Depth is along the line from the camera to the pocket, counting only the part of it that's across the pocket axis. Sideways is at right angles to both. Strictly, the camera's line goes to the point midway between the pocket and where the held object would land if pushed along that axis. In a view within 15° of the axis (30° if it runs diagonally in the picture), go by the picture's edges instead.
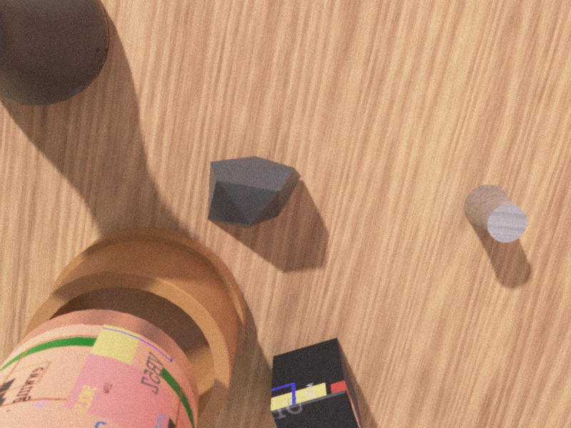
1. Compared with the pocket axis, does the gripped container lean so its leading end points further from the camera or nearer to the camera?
further

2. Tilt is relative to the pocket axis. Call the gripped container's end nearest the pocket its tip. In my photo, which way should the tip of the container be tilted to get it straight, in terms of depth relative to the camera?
Toward the camera

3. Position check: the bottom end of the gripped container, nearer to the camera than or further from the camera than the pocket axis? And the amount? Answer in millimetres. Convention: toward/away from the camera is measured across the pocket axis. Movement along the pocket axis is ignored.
nearer, 5 mm

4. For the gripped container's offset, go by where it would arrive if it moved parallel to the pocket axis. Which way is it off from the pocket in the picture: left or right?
Left

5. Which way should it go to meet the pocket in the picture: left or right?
Right

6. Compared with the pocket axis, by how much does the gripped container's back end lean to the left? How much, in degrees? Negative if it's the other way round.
-3

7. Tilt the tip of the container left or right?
Right
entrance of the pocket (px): (125, 370)
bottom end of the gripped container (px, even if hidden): (102, 396)
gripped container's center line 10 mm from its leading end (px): (92, 419)
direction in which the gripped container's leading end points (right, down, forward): [-0.08, -0.24, 0.97]

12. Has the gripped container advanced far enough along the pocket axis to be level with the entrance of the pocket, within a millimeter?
no
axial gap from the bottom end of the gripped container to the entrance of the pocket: 21 mm
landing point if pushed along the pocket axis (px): (124, 352)
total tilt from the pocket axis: 5°
